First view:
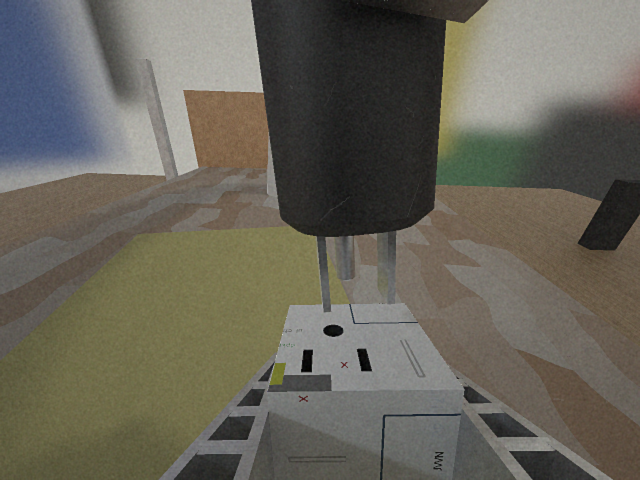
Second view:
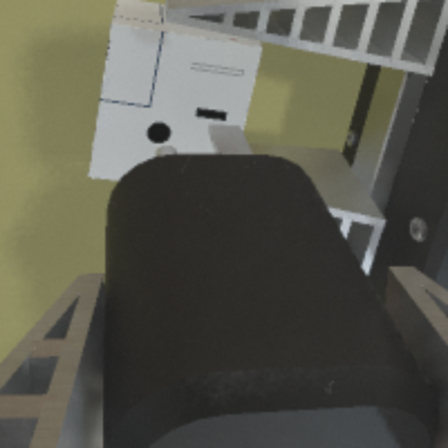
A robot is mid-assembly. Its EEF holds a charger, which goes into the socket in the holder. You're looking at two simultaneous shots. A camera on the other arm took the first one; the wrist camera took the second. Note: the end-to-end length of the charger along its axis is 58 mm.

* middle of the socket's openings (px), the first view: (334,344)
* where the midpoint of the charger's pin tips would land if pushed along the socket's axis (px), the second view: (189,121)
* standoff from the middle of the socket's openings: 15 mm
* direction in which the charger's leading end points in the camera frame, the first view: [0.08, 0.95, 0.30]
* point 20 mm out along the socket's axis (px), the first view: (333,267)
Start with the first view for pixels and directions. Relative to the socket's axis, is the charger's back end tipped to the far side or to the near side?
near side
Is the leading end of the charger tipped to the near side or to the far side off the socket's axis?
far side
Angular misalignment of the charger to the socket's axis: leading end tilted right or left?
right
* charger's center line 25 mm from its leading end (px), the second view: (218,244)
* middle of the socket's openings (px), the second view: (184,136)
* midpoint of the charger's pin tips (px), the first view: (350,288)
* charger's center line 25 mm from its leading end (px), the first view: (345,176)
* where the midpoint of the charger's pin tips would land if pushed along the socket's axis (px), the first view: (350,345)
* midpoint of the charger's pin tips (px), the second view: (194,154)
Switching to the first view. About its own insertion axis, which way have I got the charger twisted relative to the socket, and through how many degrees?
Counterclockwise, through 5 degrees.
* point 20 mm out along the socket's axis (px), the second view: (190,185)
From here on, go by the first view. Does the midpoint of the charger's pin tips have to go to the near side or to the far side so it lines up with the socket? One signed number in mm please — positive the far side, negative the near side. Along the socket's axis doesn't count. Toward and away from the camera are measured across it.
0
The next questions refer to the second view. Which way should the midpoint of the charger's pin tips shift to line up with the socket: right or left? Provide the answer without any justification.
left
